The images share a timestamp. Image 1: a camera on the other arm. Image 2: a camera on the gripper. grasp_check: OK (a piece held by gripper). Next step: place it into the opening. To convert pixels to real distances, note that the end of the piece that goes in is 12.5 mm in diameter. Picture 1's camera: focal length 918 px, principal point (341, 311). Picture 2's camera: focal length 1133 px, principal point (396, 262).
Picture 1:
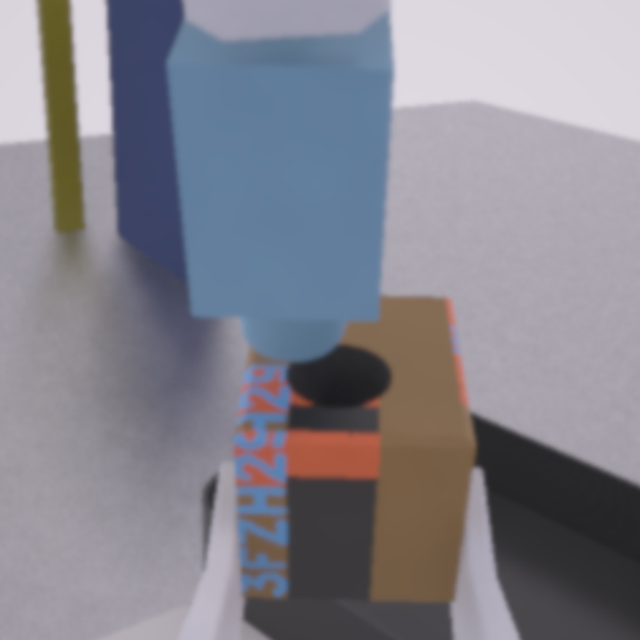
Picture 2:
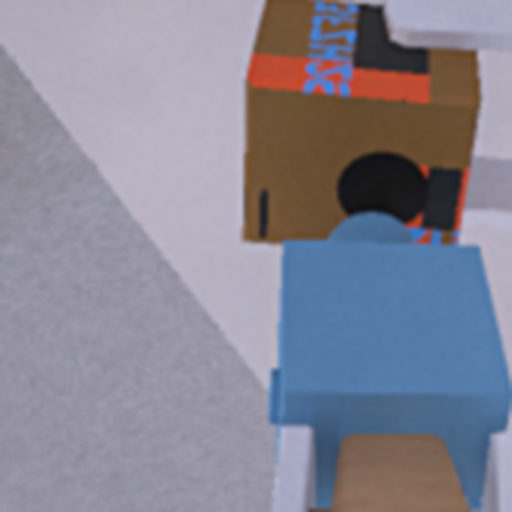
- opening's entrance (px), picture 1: (339, 374)
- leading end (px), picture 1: (293, 329)
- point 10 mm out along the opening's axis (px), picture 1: (341, 306)
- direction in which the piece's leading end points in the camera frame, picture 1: [-0.02, 0.78, 0.62]
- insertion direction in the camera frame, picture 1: [-0.02, 0.84, 0.55]
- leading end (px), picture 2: (369, 247)
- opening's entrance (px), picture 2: (383, 191)
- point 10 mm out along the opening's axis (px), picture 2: (381, 232)
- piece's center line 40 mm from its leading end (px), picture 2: (392, 460)
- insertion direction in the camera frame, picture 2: [0.01, -0.60, 0.80]
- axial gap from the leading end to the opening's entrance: 6 mm
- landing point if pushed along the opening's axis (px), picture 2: (371, 223)
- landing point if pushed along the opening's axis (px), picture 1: (293, 367)
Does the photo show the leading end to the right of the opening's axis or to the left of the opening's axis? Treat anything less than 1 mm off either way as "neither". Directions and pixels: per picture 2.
left
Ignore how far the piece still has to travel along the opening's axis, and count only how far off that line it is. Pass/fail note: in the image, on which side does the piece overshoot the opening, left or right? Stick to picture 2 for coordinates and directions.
Left
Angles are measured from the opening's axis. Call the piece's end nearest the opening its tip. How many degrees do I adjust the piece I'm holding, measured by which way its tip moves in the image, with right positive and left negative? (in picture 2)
6°
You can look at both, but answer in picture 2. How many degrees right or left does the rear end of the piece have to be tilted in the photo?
6° left.
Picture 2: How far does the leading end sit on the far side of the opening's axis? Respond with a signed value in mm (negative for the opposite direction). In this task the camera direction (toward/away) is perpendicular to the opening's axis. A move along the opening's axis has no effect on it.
6
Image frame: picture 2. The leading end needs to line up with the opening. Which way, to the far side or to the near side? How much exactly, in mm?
near side, 6 mm
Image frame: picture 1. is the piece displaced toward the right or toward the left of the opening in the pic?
toward the left
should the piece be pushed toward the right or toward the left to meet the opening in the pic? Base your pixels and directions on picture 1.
toward the right
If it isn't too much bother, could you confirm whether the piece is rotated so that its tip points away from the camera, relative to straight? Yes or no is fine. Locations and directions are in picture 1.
Yes
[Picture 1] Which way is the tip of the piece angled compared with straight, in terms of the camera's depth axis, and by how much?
Away from the camera, 6°
